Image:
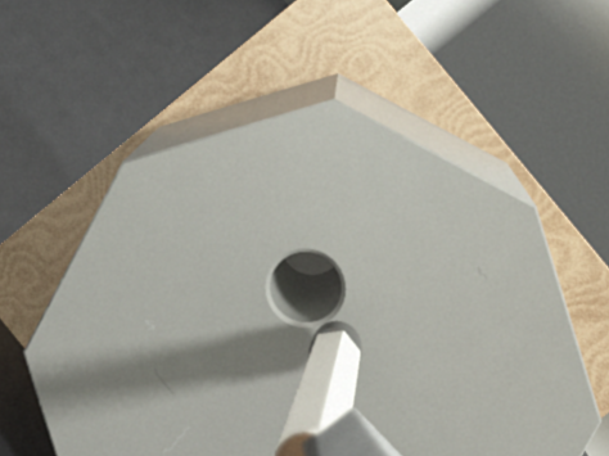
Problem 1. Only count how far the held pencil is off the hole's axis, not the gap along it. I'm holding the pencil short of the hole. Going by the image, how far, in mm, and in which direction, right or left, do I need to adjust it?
6 mm, left
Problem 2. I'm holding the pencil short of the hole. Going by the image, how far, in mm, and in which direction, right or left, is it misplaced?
6 mm, right
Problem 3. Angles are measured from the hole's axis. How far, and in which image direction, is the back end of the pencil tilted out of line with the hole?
2.4° to the left
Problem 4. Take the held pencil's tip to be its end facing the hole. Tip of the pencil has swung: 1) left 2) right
2
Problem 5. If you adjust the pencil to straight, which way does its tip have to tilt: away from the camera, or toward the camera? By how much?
Toward the camera, 7.8 degrees
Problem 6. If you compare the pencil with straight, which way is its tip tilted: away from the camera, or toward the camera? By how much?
Away from the camera, 7.8 degrees
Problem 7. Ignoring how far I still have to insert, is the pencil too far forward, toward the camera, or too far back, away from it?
It's too far back.
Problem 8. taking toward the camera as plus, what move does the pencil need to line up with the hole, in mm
+8 mm
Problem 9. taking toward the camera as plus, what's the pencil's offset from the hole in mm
-8 mm
